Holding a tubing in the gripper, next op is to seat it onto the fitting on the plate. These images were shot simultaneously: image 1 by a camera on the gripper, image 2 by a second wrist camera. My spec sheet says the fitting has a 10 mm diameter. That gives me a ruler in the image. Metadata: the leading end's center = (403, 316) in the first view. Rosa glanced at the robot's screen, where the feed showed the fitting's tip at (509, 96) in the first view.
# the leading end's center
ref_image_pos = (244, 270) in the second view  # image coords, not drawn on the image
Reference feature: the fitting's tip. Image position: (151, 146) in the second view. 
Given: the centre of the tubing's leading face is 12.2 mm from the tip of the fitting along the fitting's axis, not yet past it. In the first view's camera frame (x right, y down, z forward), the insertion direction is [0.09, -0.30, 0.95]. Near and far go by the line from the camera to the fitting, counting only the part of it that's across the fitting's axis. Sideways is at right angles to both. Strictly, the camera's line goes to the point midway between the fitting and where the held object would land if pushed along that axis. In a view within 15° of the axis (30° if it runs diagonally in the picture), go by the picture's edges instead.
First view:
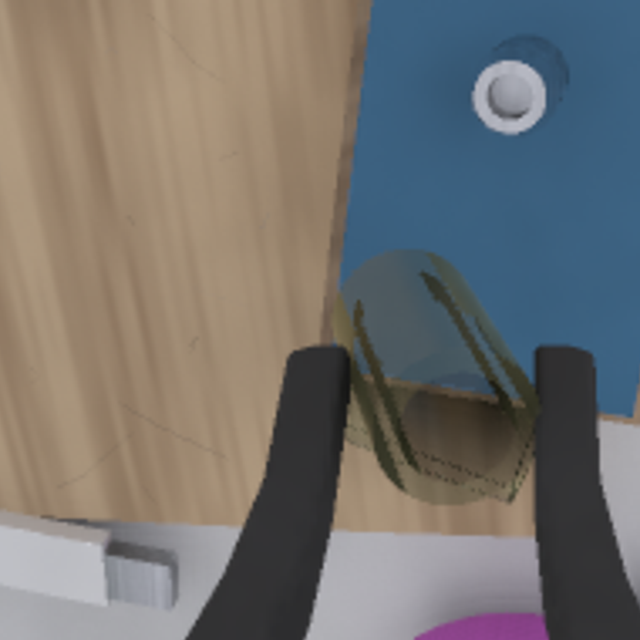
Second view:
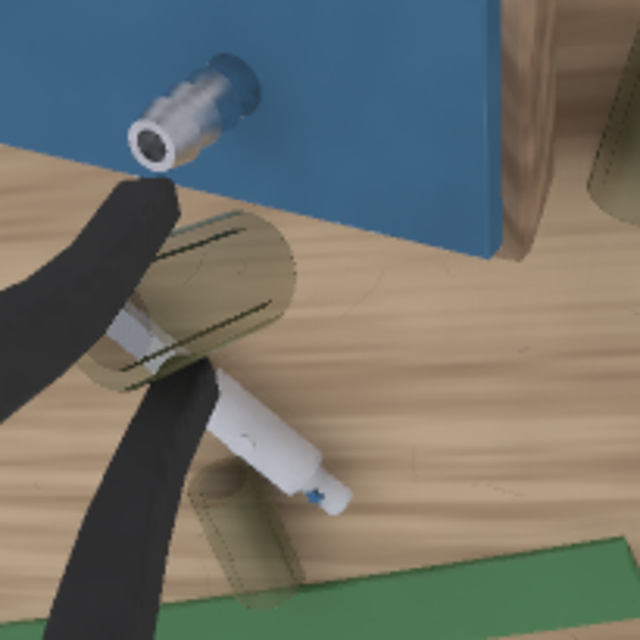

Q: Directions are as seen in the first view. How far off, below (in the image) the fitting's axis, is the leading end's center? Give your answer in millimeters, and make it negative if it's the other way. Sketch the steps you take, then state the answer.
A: Leading end at (403, 316), fitting at (509, 96)
Gap along the axis ≈ 12.2 mm
Pushed straight on, it lands at (422, 287)
Its miss has a component of 191.8 px down in the image
Scale that way ≈ 9.05 px/mm
Offset = 191.8 / 9.05 = 21.2 mm
So: 21.2

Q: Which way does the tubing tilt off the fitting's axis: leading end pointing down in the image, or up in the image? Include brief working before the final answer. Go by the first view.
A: Leading end at (403, 316)
20 mm back along its center line: (440, 392)
If it were straight, that would be at (365, 376)
The difference has a component of 18.8 px down in the image
At about 10.51 px/mm, that's 18.8 / 10.51 = 1.8 mm
Its back end leans asin(1.8 / 20) = 5° that way, so its leading end points up in the image
So: up

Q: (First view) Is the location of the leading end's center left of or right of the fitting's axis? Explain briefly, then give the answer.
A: Leading end at (403, 316), fitting at (509, 96)
Gap along the axis ≈ 12.2 mm
Pushed straight on, it lands at (422, 287)
Its miss has a component of 89.6 px left
Scale that way ≈ 9.15 px/mm
Offset = 89.6 / 9.15 = 9.8 mm
So: left

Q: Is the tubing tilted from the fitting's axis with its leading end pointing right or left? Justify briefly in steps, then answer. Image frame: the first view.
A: Leading end at (403, 316)
20 mm back along its center line: (440, 392)
If it were straight, that would be at (365, 376)
The difference has a component of 71.9 px right
At about 10.88 px/mm, that's 71.9 / 10.88 = 6.6 mm
Its back end leans asin(6.6 / 20) = 19° that way, so its leading end points left
So: left
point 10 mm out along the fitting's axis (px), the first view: (499, 109)
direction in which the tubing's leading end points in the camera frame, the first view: [-0.25, -0.37, 0.89]
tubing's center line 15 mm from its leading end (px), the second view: (177, 297)
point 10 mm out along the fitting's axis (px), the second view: (106, 180)
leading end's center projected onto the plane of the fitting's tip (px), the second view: (295, 222)

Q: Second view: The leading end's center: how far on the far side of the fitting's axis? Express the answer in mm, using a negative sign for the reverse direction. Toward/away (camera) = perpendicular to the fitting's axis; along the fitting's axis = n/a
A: -12.0

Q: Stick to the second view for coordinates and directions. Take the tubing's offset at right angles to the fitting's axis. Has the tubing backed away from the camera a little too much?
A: No
